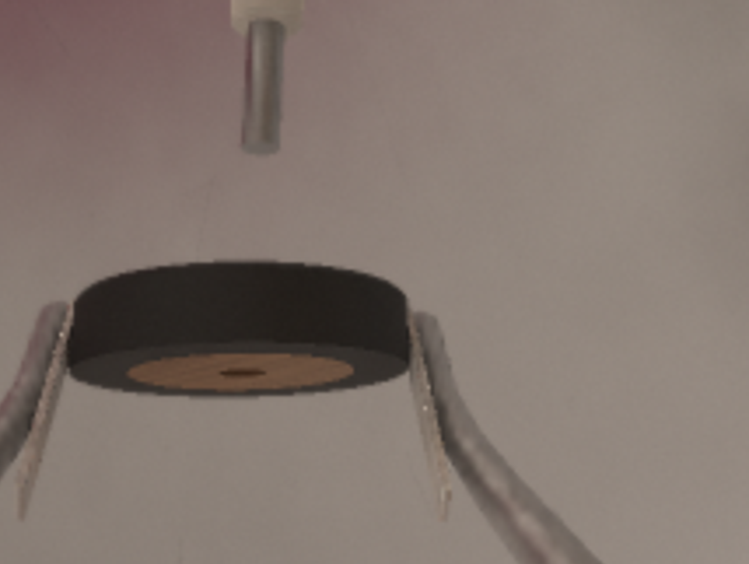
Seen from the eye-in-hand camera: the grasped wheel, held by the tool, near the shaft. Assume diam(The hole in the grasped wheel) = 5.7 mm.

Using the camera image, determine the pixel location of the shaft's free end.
(260, 148)

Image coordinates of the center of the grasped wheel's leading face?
(244, 299)

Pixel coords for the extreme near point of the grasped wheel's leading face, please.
(245, 259)

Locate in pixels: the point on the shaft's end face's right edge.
(279, 149)

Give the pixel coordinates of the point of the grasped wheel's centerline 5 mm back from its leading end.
(243, 339)

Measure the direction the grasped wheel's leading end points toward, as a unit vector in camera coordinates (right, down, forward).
[-0.04, -0.91, 0.41]

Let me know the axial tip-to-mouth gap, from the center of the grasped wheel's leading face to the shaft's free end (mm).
21

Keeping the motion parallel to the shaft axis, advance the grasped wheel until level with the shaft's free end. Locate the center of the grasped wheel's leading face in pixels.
(253, 142)

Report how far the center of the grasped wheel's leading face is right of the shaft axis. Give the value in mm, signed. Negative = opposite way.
-1

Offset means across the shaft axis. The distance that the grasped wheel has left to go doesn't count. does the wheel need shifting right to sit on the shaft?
yes

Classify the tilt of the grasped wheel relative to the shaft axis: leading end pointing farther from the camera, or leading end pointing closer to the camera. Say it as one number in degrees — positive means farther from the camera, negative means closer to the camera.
-1

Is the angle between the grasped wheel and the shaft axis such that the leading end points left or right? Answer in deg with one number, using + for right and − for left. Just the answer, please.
-2

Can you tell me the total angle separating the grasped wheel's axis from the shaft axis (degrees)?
2
